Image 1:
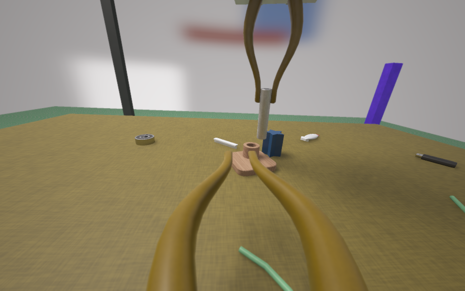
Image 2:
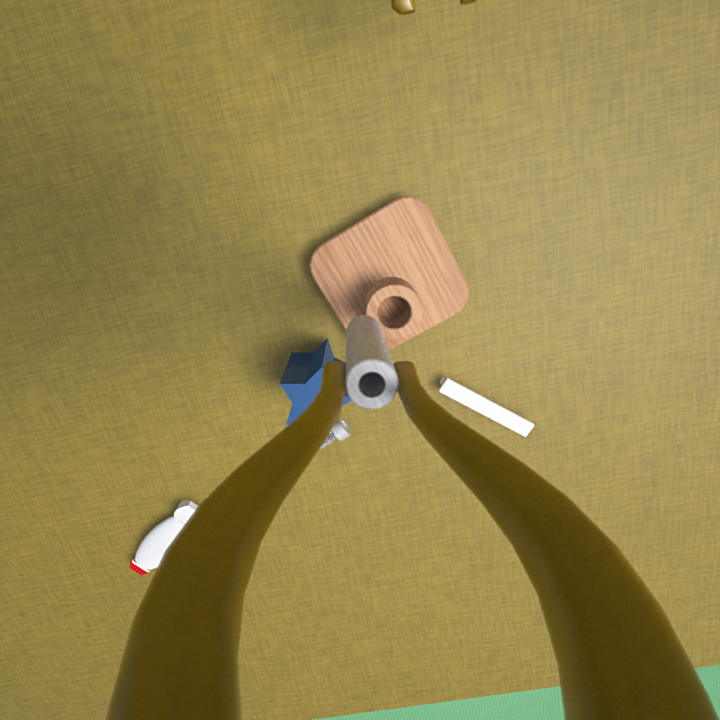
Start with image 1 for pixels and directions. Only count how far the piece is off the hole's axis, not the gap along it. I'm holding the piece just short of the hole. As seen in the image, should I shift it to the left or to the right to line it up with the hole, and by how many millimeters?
To the left, 15 mm
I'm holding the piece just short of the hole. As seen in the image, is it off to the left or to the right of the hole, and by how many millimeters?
To the right, 15 mm
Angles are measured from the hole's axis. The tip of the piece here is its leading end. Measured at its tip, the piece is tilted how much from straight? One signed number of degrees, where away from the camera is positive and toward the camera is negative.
+6°
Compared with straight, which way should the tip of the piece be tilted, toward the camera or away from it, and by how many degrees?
Toward the camera, 6°
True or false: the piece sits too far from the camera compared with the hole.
True
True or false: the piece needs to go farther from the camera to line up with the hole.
False
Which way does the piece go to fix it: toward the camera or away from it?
Toward the camera, 6 mm.
